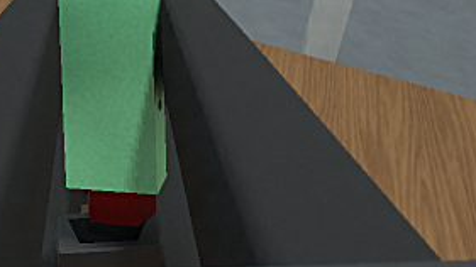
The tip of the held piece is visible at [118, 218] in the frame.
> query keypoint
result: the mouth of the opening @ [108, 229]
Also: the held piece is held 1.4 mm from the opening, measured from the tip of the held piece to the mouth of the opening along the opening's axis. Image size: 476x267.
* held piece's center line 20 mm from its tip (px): [114, 100]
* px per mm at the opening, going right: 6.1
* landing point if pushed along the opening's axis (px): [118, 225]
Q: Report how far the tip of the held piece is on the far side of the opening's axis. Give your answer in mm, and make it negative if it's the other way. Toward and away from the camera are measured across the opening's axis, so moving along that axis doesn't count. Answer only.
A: 0.7
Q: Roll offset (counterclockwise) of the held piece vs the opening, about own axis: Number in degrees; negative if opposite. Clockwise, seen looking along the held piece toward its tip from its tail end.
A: -15.4
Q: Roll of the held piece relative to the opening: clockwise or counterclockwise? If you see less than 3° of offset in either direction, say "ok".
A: clockwise
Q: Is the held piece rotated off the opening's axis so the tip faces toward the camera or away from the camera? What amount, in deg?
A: 14.6° toward
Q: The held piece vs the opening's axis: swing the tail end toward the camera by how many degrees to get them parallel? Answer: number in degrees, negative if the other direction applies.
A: 14.6
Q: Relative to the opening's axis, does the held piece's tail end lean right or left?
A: right
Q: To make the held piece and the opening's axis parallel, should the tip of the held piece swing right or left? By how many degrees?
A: 1.6° right
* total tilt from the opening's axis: 14.7°
